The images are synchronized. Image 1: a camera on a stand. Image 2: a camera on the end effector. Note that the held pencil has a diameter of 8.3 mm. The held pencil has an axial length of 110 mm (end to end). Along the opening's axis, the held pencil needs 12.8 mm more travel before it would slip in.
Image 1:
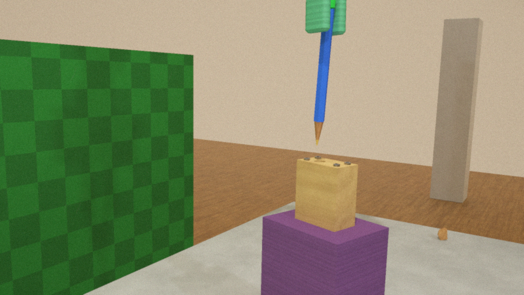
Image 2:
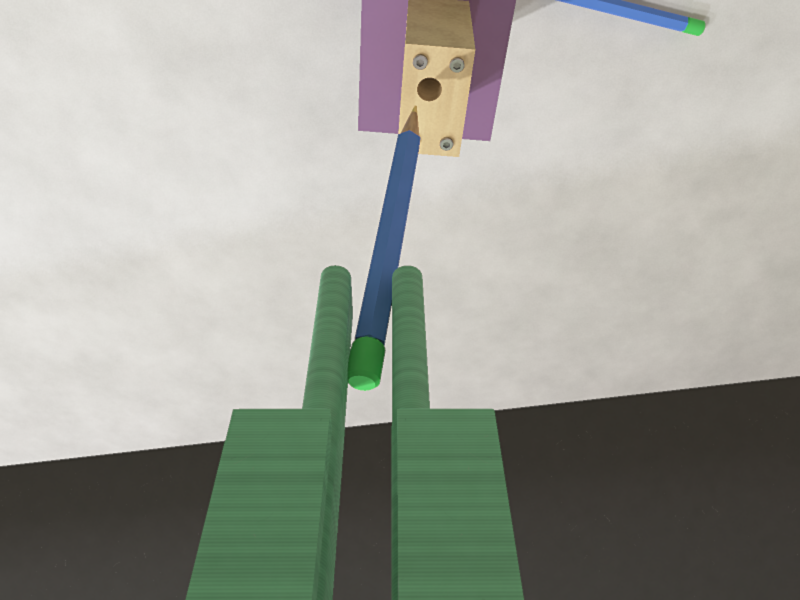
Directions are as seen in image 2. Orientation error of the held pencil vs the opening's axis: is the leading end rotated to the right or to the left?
right
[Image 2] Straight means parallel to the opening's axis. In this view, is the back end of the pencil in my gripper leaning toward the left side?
Yes
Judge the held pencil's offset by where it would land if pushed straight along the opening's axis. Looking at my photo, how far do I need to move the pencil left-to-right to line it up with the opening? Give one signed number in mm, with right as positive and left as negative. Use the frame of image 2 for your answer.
+5 mm
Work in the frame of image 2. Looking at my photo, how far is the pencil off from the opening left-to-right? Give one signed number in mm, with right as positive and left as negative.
-5 mm
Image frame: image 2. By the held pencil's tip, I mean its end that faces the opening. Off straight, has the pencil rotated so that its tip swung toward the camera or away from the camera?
Toward the camera
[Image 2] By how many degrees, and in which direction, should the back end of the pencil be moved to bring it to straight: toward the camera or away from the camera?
7°, toward the camera
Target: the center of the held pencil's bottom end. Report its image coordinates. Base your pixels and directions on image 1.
(316, 145)
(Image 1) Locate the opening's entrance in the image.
(319, 161)
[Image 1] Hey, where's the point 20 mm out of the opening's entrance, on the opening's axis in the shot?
(320, 135)
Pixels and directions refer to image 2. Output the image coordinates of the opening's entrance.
(429, 89)
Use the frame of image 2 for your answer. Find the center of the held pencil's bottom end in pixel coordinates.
(415, 106)
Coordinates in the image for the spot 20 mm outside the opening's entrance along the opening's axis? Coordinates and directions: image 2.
(429, 116)
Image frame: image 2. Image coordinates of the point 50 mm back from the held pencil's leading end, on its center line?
(396, 206)
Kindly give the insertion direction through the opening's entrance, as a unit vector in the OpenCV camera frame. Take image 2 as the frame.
[0.03, -0.68, 0.73]
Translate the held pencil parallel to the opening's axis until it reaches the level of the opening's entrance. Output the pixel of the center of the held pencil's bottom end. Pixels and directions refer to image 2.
(416, 89)
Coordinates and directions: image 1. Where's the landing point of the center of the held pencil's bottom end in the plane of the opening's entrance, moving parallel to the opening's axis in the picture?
(316, 162)
